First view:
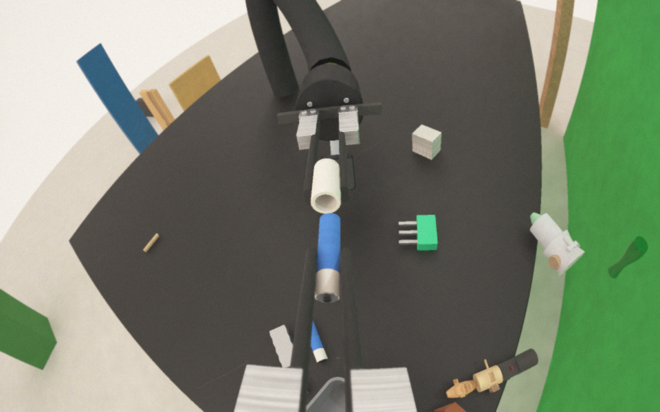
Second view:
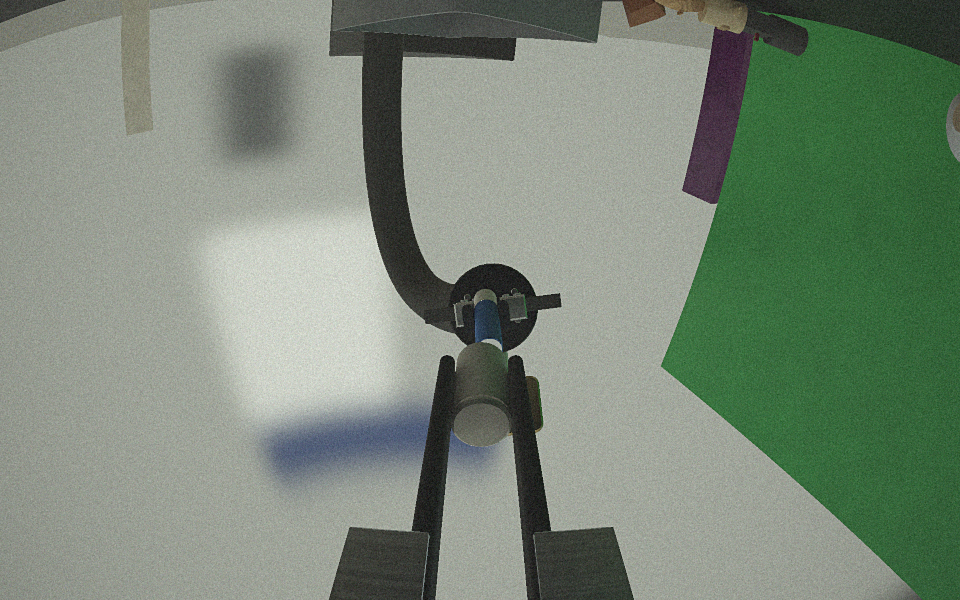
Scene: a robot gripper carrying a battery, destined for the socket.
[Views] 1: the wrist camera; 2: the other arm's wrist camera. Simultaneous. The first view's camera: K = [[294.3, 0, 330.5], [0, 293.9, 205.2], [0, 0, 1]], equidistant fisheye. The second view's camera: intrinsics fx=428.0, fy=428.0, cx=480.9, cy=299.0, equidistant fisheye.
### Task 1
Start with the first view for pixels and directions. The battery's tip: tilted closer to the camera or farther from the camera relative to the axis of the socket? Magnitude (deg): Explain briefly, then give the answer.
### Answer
Tip at (330, 219)
30 mm back along its center line: (328, 270)
If it were straight, that would be at (329, 266)
The difference has a component of 3.6 px farther from the camera
At about 1.34 px/mm, that's 3.6 / 1.34 = 2.7 mm
Its tail end leans asin(2.7 / 30) = 5° that way, so its tip points closer to the camera
Final answer: 5° closer
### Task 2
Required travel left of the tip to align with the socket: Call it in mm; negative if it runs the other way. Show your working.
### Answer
Tip at (330, 219), socket at (325, 203)
Gap along the axis ≈ 17.1 mm
Pushed straight in, it lands at (330, 197)
Its miss has a component of 4.5 px right
Scale that way ≈ 1.8 px/mm
Offset = 4.5 / 1.8 = 2.5 mm
Final answer: 2.5
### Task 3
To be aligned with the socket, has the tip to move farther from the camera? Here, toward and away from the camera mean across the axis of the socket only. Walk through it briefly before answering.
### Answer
Tip at (330, 219), socket at (325, 203)
Gap along the axis ≈ 17.1 mm
Pushed straight in, it lands at (330, 197)
Its miss has a component of 5.4 px closer to the camera
Scale that way ≈ 1.37 px/mm
Offset = 5.4 / 1.37 = 3.9 mm
Final answer: Yes
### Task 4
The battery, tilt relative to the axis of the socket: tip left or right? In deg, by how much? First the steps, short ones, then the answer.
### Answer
Tip at (330, 219)
30 mm back along its center line: (328, 270)
If it were straight, that would be at (329, 266)
The difference has a component of 1.1 px left
At about 2.27 px/mm, that's 1.1 / 2.27 = 0.5 mm
Its tail end leans asin(0.5 / 30) = 1° that way, so its tip points right
Final answer: 1° right
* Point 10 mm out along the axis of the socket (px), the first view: (325, 215)
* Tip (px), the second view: (489, 349)
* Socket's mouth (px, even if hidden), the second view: (481, 363)
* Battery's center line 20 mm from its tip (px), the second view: (487, 323)
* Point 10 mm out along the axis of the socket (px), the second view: (481, 349)
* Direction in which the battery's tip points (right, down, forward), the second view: [0.03, 0.44, -0.90]
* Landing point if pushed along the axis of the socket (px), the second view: (490, 372)
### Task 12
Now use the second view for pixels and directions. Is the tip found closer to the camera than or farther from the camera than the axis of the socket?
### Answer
Farther
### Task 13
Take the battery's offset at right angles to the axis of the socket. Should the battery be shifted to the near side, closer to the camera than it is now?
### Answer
Yes
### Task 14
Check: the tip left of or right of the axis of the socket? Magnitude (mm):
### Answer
3.0 mm right
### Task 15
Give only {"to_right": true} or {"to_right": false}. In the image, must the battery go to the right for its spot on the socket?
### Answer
{"to_right": false}
